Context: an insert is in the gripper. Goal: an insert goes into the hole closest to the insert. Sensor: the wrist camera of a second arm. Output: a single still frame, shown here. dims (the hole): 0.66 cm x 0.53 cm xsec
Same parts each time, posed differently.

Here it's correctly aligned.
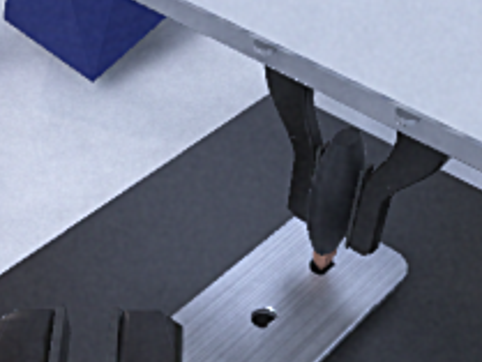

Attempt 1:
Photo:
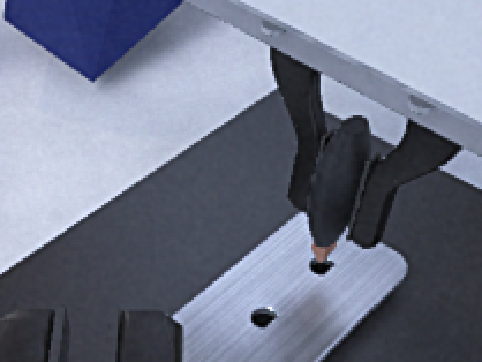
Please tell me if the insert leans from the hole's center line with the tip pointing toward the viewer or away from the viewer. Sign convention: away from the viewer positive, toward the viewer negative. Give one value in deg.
0

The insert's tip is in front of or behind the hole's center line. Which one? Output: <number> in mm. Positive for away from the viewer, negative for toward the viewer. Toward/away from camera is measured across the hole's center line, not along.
-4

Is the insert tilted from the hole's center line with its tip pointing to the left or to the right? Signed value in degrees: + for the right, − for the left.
-2

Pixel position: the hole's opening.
(322, 265)

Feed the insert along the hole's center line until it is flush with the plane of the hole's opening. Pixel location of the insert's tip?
(318, 275)

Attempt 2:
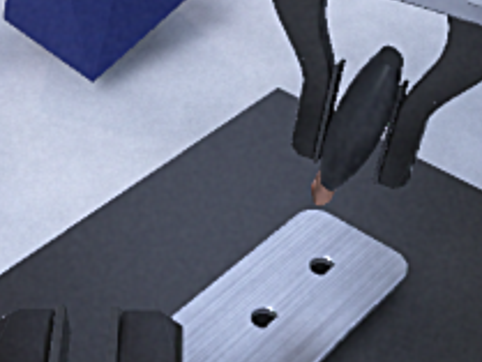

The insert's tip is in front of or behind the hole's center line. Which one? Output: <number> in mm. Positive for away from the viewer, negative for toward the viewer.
-2

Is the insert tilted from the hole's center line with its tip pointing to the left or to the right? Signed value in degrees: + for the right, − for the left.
-14

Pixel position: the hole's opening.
(322, 265)

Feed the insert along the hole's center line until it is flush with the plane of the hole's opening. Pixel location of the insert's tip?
(306, 269)

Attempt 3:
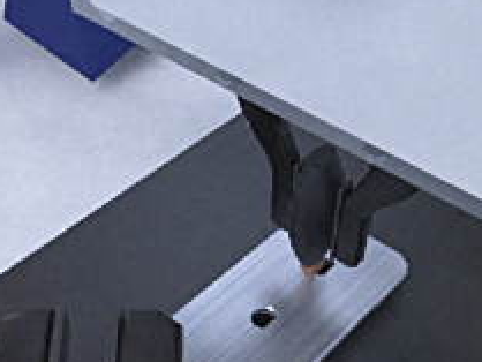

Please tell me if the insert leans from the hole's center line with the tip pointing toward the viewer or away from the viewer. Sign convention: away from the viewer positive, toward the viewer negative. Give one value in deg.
6

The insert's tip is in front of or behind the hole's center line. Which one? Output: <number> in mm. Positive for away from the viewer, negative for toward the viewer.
-4

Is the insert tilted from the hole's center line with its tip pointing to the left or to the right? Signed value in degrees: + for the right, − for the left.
3

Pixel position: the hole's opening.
(322, 265)

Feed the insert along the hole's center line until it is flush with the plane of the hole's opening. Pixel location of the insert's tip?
(311, 274)

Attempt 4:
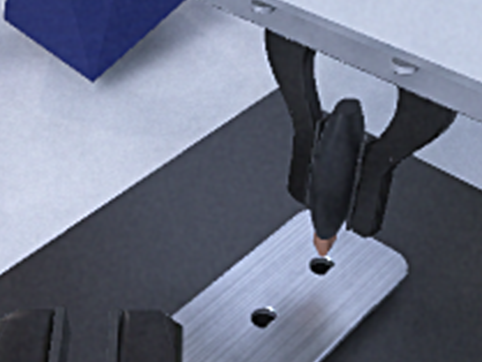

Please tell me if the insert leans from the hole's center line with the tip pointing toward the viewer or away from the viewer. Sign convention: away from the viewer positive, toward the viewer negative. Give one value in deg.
-5

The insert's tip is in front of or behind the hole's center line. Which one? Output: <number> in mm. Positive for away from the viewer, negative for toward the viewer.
-4

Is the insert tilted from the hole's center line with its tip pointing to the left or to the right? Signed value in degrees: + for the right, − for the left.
1

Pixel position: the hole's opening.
(322, 265)

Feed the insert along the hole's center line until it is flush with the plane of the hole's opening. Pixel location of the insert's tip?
(319, 275)
